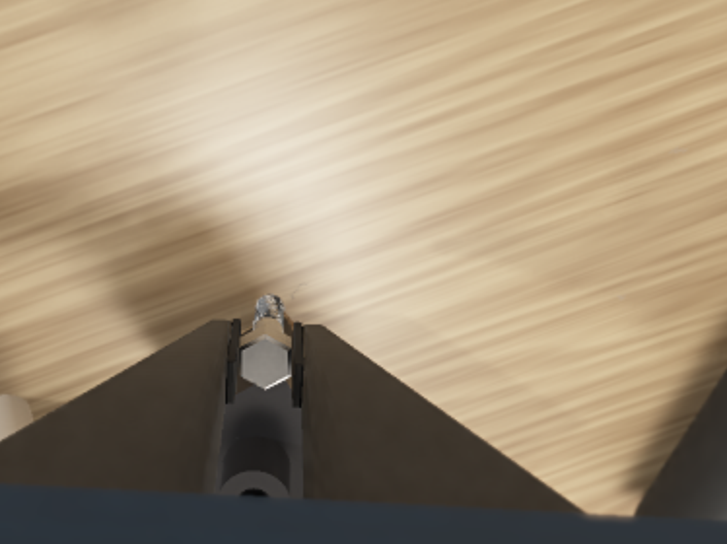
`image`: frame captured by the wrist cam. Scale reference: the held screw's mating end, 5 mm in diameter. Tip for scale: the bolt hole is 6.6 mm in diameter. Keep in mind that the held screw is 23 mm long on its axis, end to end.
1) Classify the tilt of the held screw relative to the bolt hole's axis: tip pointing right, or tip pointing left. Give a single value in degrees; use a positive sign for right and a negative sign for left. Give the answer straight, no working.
+1

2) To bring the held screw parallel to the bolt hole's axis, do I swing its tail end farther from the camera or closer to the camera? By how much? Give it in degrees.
0°

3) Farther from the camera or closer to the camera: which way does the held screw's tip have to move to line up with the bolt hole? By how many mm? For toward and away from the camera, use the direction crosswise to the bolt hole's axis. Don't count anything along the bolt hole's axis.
farther, 43.4 mm
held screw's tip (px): [270, 306]
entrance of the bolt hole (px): [254, 503]
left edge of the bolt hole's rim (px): [237, 502]
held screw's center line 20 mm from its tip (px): [265, 353]
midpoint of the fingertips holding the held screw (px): [266, 339]
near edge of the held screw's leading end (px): [271, 293]
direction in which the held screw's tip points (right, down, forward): [0.04, -0.26, 0.96]
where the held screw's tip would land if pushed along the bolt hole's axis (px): [271, 291]
